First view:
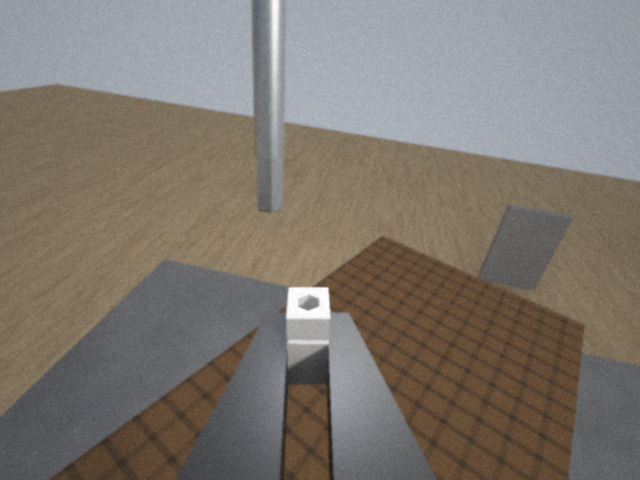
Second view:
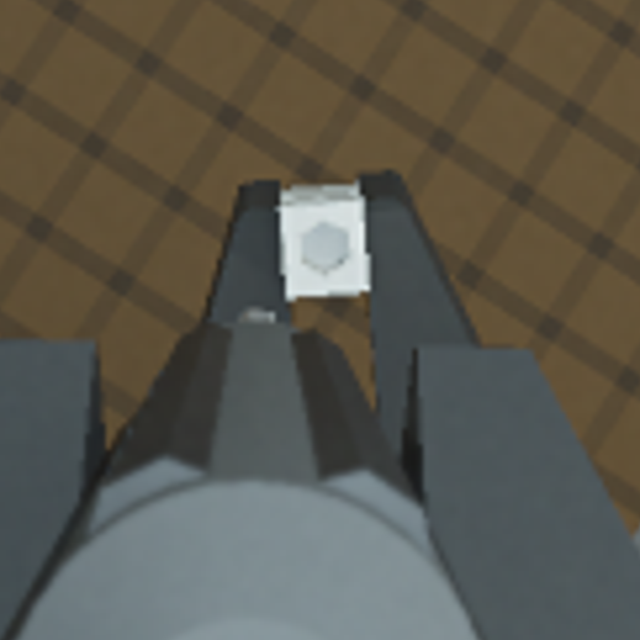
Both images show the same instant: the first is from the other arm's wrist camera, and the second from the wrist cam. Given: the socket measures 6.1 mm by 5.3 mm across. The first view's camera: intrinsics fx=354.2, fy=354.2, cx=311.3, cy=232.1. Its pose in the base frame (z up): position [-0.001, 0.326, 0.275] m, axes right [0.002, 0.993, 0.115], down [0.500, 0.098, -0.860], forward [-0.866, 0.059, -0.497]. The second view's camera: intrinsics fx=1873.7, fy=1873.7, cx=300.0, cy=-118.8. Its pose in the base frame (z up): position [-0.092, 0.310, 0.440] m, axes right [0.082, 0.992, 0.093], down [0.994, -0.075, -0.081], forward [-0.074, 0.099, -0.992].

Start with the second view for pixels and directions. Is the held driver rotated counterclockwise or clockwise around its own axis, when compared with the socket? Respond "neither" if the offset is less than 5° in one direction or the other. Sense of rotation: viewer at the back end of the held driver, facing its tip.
Counterclockwise
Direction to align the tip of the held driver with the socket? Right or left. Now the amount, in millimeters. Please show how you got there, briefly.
Tip at (256, 332), socket at (324, 249)
Gap along the axis ≈ 26.5 mm
Pushed straight in, it lands at (263, 295)
Its miss has a component of 60.2 px left
Scale that way ≈ 8.56 px/mm
Offset = 60.2 / 8.56 = 7.0 mm
So: Right, 7.0 mm
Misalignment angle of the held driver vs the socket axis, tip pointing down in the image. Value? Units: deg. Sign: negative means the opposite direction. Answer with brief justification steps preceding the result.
Tip at (256, 332)
50 mm back along its center line: (255, 384)
If it were straight, that would be at (233, 438)
The difference has a component of 53.6 px up in the image
At about 13.39 px/mm, that's 53.6 / 13.39 = 4.0 mm
Its back end leans asin(4.0 / 50) = 5° that way, so its tip points down in the image
So: 5
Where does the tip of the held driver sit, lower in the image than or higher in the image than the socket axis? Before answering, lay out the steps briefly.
Tip at (256, 332), socket at (324, 249)
Gap along the axis ≈ 26.5 mm
Pushed straight in, it lands at (263, 295)
Its miss has a component of 46.3 px down in the image
Scale that way ≈ 8.68 px/mm
Offset = 46.3 / 8.68 = 5.3 mm
So: Lower
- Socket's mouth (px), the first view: (308, 301)
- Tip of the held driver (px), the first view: (269, 208)
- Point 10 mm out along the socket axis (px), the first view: (308, 266)
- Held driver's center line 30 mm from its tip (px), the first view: (268, 23)
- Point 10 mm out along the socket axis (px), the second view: (324, 259)
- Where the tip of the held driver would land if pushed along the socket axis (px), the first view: (274, 314)
